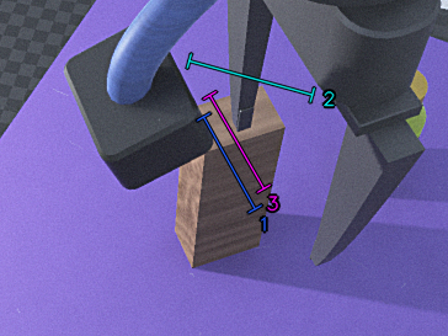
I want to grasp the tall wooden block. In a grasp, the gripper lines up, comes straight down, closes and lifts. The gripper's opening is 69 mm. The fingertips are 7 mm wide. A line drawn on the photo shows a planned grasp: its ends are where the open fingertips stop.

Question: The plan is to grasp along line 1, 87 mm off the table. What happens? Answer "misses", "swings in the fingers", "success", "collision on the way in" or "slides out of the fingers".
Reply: success
